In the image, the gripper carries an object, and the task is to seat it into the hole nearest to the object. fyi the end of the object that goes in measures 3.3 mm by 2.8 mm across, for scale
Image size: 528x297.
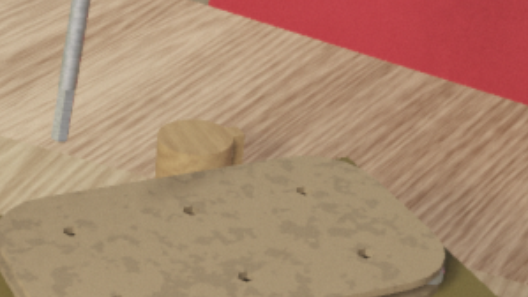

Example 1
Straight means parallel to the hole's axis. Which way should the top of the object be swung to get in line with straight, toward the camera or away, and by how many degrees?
Toward the camera, 7°
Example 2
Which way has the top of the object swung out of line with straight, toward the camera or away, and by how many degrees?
Away from the camera, 7°
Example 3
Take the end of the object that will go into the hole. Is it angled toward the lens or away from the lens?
Toward the lens
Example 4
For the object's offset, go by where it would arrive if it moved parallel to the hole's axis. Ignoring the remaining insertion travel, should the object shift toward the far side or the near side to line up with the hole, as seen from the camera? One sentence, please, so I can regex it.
It should shift toward the far side.
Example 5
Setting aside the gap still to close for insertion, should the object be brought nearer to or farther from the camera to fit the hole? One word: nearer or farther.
farther
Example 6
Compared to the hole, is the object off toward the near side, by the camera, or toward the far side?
Toward the near side, 7 mm.
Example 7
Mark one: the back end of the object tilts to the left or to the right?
right
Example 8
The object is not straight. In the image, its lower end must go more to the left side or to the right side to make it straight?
right
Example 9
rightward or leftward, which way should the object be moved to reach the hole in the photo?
rightward
